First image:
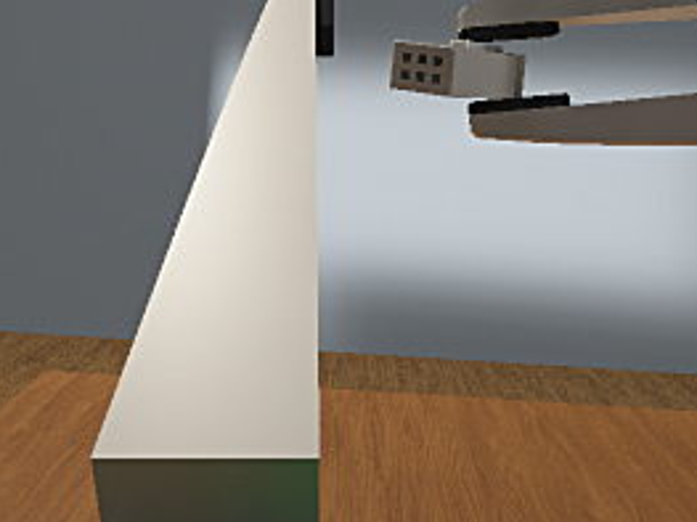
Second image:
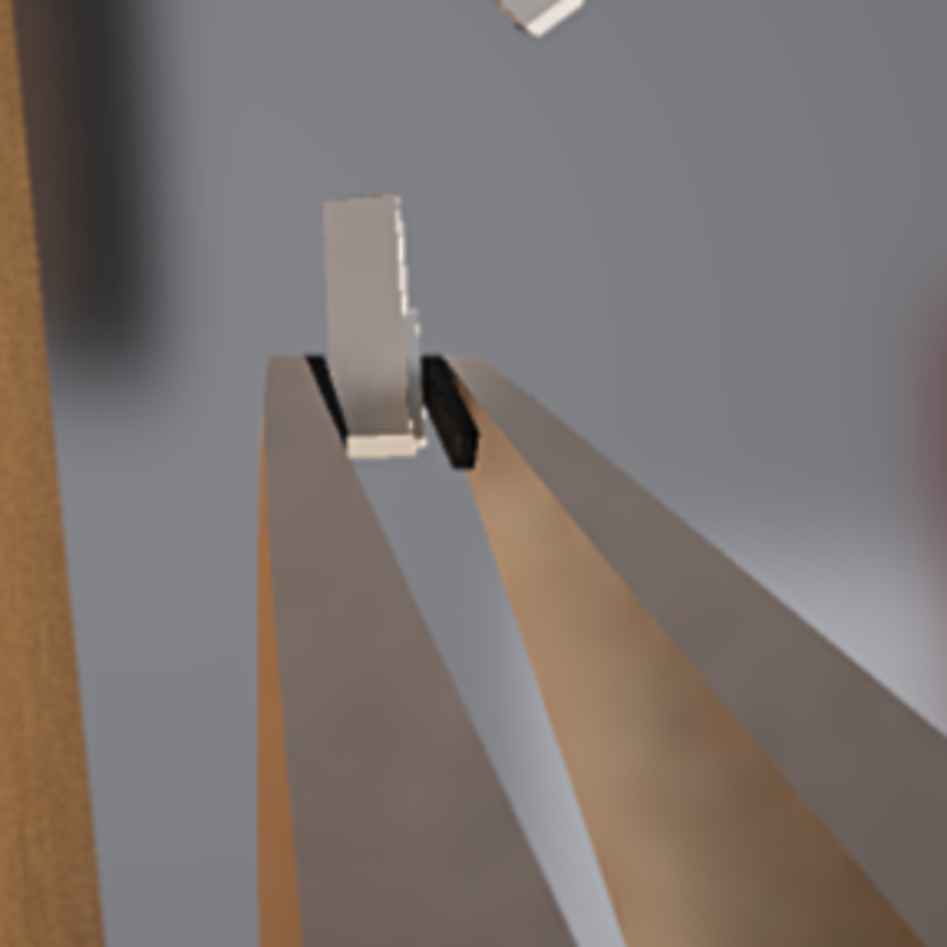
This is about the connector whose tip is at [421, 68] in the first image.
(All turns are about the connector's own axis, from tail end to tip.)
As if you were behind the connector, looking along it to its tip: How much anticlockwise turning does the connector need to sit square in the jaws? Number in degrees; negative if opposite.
-15
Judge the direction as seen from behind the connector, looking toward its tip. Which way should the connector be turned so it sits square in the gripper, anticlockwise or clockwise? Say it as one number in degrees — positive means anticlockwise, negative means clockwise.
-15
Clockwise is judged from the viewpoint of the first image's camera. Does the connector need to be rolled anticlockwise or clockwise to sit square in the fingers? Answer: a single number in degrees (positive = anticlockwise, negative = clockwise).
15
